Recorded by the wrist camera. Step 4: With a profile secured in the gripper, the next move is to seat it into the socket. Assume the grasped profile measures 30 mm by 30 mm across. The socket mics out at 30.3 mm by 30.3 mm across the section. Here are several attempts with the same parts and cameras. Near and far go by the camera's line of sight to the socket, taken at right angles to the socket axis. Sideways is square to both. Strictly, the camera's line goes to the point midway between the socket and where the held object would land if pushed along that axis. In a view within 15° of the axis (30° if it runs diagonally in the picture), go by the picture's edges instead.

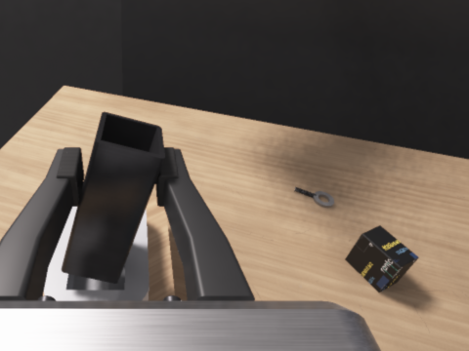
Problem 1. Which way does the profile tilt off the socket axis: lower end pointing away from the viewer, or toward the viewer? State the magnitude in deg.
toward, 7°
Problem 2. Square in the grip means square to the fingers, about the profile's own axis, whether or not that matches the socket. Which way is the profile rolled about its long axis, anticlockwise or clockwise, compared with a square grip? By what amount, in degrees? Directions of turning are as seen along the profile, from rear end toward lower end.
clockwise, 2°
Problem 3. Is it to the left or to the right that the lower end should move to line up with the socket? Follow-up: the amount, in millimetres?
right, 1.7 mm

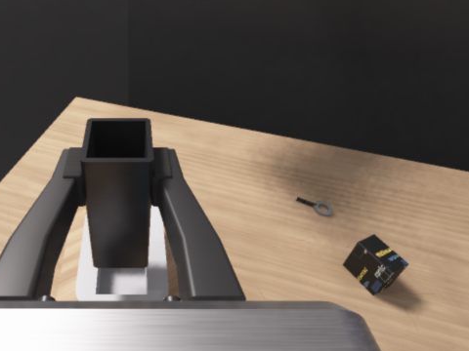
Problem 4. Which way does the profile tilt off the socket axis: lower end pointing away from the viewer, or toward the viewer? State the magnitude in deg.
0°
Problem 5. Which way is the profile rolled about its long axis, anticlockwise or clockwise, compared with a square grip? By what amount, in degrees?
0°
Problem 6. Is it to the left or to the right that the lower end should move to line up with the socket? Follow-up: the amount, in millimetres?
0.0 mm

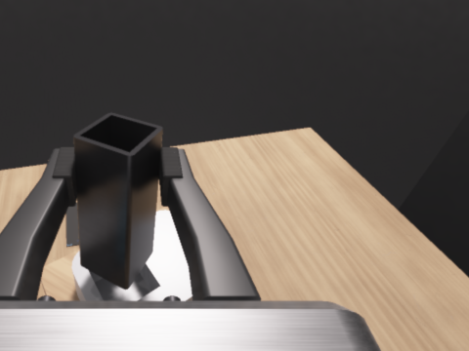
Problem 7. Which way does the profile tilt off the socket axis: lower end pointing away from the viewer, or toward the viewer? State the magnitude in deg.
toward, 10°
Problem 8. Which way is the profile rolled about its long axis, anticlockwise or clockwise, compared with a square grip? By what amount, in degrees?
clockwise, 30°
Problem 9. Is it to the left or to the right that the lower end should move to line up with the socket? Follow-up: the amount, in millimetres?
right, 2.6 mm

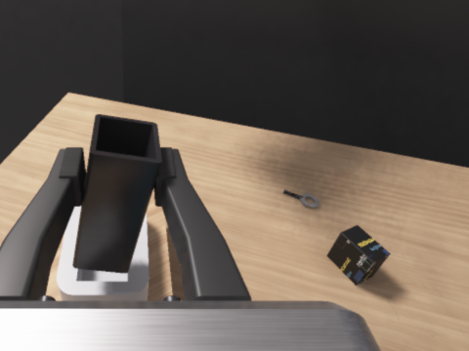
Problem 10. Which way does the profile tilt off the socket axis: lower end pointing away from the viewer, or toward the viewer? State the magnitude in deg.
toward, 2°
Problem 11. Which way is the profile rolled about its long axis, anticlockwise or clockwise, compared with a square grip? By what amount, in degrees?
0°

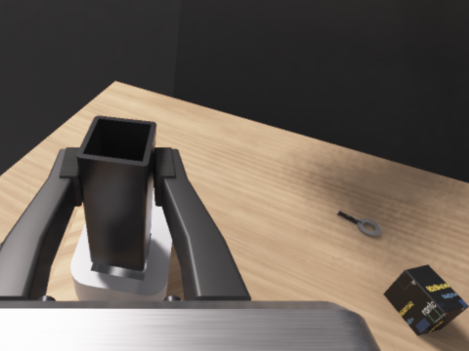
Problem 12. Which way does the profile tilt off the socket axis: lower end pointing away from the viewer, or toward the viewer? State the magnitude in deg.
0°
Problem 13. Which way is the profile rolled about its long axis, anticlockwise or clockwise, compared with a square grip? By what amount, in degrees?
clockwise, 11°
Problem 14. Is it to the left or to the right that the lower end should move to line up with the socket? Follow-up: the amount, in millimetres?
0.0 mm

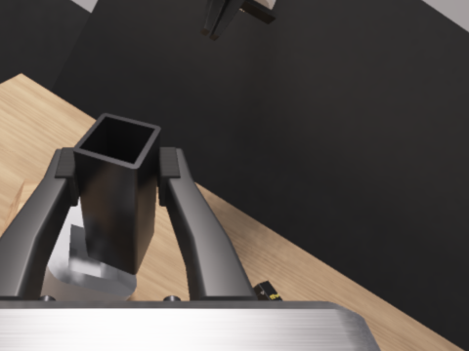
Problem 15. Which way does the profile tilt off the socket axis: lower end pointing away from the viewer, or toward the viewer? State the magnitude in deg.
away, 22°
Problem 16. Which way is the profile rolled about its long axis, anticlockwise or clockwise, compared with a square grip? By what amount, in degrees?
clockwise, 23°
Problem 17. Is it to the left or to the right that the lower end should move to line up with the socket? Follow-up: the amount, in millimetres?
left, 9.5 mm

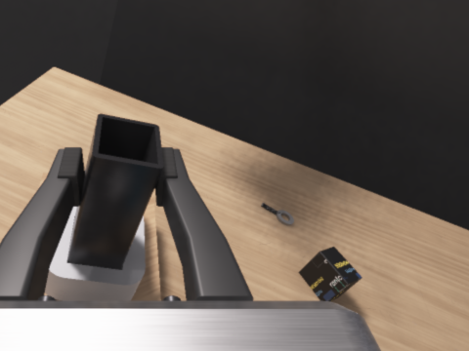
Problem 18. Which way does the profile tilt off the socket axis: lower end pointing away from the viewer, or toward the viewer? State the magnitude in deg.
0°
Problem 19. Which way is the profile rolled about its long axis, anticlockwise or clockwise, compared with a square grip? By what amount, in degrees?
0°
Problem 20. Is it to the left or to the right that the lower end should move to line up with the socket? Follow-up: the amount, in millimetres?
right, 0.1 mm

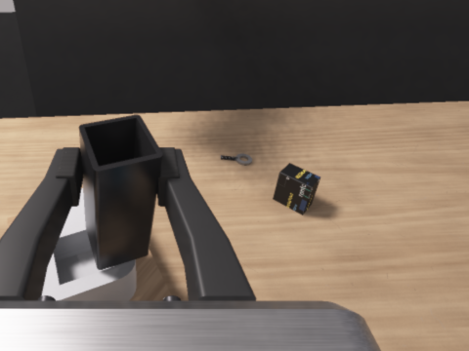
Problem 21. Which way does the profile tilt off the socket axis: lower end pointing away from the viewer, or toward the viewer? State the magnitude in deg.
away, 8°
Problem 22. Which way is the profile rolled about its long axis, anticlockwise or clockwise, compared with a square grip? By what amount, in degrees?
anticlockwise, 19°
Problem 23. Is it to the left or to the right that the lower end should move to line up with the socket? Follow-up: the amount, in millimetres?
left, 20.6 mm
